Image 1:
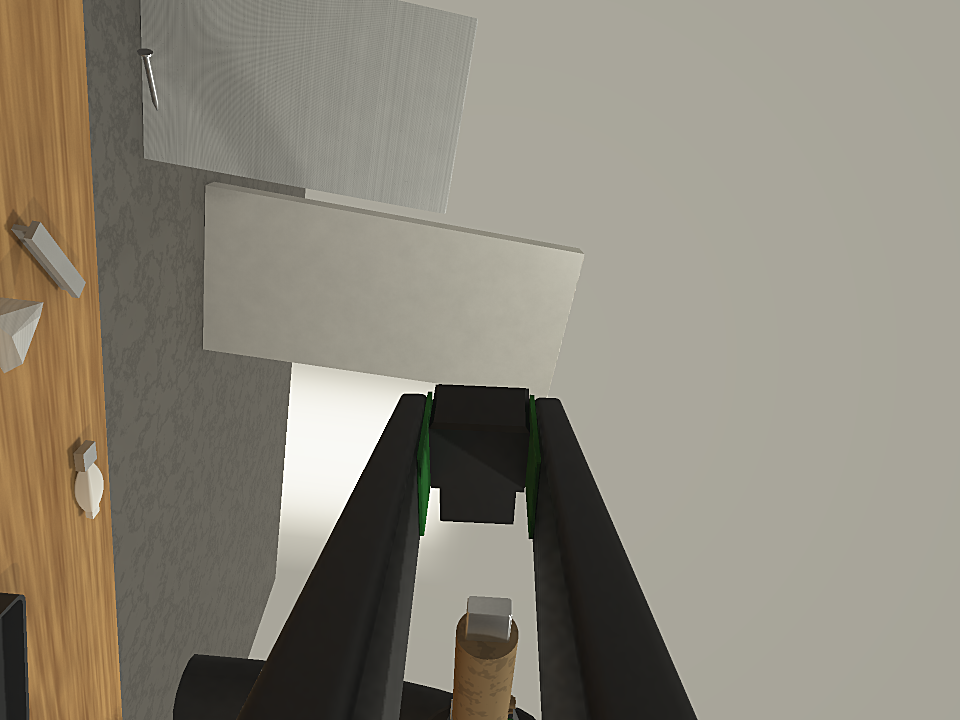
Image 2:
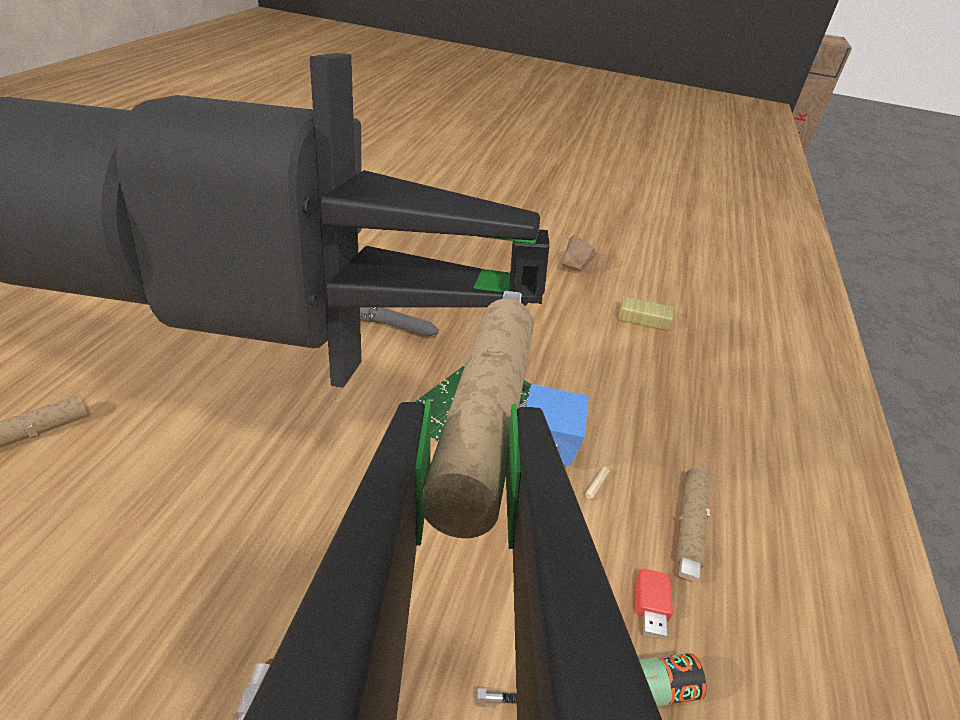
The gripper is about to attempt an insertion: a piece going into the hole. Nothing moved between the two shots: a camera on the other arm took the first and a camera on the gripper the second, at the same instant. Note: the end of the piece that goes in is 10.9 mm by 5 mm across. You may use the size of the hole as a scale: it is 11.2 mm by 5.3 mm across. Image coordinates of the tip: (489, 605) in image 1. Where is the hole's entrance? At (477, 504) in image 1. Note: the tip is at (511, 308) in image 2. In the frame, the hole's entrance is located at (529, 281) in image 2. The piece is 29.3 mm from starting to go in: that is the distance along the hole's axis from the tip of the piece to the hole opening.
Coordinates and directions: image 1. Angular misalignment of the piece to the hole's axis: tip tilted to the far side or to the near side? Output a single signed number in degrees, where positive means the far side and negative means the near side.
+6

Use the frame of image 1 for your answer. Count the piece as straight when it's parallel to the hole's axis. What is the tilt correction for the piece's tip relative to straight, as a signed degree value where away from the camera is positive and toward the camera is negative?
-6°

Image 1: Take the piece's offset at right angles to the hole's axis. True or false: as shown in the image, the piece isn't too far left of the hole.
True

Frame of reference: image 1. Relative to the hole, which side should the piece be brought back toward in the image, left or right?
Left

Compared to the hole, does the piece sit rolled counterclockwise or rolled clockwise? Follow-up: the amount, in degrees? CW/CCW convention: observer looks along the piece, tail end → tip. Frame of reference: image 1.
0 degrees

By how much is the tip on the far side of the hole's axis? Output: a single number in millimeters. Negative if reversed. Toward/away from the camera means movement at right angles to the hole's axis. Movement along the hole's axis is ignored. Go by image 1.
-6.0

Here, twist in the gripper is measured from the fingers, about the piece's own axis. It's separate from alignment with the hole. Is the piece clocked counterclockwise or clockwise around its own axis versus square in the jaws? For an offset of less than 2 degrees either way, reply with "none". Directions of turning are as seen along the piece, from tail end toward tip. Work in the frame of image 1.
none
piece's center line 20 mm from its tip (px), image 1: (485, 656)
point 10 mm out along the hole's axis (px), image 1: (477, 533)
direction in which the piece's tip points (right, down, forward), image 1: [0.06, -0.86, -0.51]
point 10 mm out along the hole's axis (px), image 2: (530, 294)
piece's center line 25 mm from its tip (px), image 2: (500, 351)
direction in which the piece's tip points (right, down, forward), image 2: [0.15, -0.50, 0.85]
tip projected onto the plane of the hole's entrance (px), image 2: (512, 270)
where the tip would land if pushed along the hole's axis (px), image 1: (494, 528)
